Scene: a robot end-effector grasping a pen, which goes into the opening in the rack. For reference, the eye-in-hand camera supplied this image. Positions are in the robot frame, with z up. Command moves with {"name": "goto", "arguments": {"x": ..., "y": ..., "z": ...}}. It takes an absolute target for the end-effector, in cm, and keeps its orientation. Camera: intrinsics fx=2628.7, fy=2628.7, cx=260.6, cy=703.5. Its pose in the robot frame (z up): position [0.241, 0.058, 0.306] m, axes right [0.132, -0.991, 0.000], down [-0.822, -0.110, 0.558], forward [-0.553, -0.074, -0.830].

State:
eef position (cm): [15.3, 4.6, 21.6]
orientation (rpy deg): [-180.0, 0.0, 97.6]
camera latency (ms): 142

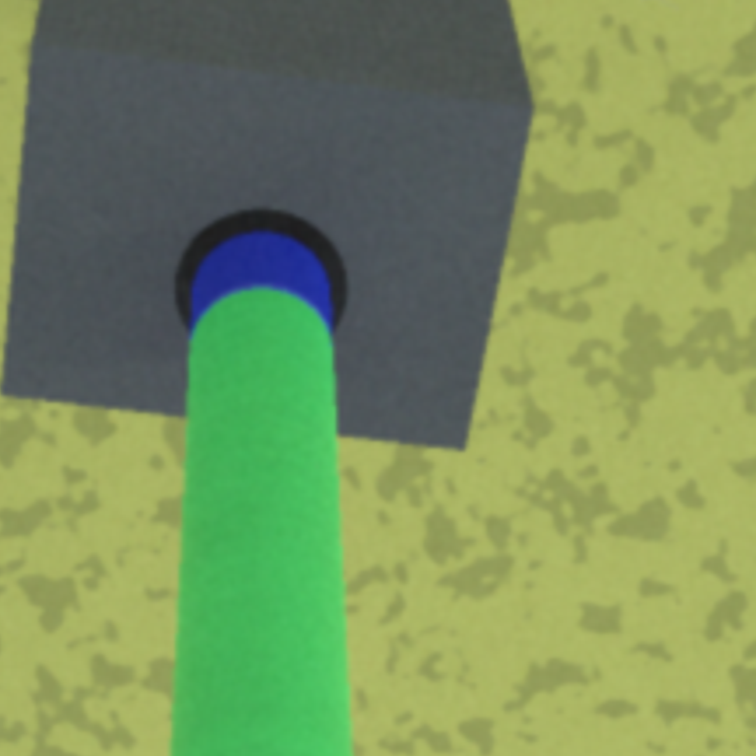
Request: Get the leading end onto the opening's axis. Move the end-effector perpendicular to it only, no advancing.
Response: {"name": "goto", "arguments": {"x": 15.3, "y": 4.6, "z": 21.6}}
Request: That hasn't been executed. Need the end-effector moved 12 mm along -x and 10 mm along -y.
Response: {"name": "goto", "arguments": {"x": 14.1, "y": 3.6, "z": 21.6}}
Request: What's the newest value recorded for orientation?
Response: [-180.0, 0.0, 97.6]
